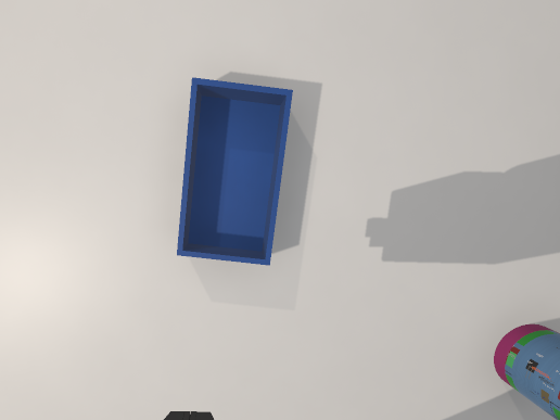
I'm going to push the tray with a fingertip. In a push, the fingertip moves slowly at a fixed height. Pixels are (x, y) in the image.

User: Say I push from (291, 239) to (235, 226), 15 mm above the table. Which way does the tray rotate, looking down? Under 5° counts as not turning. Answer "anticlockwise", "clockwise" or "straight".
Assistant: clockwise
